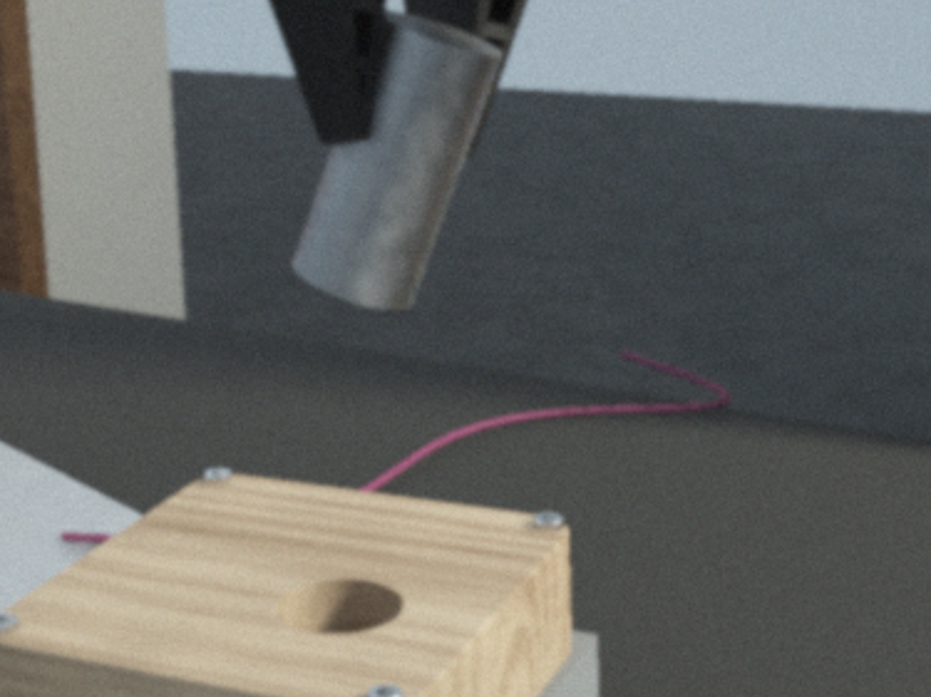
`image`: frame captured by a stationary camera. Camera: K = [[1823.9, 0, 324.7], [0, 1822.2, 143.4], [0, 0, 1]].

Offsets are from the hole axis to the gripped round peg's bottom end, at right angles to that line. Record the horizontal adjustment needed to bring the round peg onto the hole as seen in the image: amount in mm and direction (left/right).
5.5 mm left
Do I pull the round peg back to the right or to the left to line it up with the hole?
left
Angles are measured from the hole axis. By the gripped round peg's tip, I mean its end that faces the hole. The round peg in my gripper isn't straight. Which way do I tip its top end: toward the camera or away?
Away from the camera.
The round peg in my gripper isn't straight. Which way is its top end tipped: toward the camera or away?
Toward the camera.
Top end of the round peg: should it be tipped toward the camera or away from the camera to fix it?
away
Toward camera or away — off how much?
6.5 mm toward the camera.
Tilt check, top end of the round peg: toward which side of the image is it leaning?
Right
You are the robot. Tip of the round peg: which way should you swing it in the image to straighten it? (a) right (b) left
a
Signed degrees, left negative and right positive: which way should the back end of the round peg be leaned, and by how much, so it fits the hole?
-21°
